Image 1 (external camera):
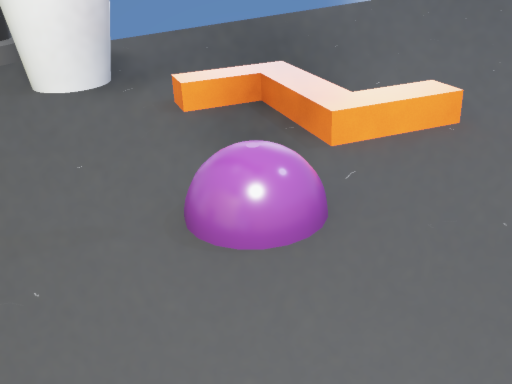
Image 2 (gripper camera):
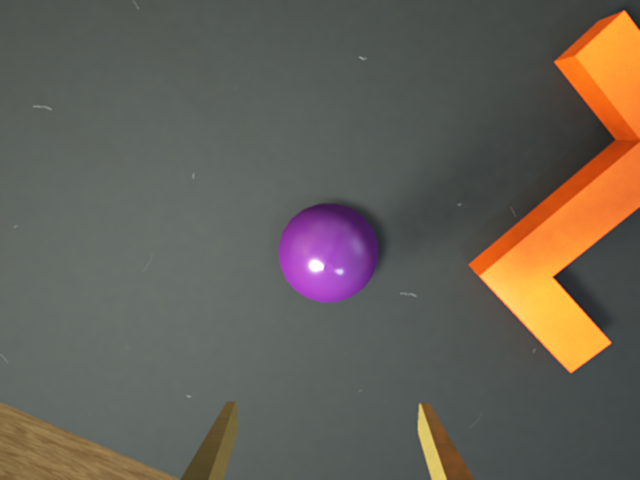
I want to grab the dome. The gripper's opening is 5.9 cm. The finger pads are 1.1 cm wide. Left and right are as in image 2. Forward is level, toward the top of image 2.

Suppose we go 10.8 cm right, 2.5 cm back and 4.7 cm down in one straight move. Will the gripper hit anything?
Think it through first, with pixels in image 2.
Path of the gripper's tip: [327, 414] to [572, 397]
Height above the table: 10.6 cm to 5.9 cm
Nothing is in the way.
Answer: No.
